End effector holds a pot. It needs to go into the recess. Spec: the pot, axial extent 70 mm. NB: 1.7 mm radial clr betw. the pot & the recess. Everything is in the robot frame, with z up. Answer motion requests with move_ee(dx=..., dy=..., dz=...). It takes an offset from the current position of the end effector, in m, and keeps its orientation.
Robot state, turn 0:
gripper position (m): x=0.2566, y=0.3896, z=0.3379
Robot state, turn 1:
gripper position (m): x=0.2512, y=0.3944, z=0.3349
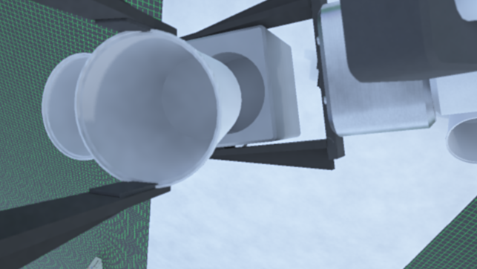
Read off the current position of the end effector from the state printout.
x=0.2512, y=0.3944, z=0.3349
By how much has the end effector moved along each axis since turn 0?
x=-0.0054, y=0.0048, z=-0.0030
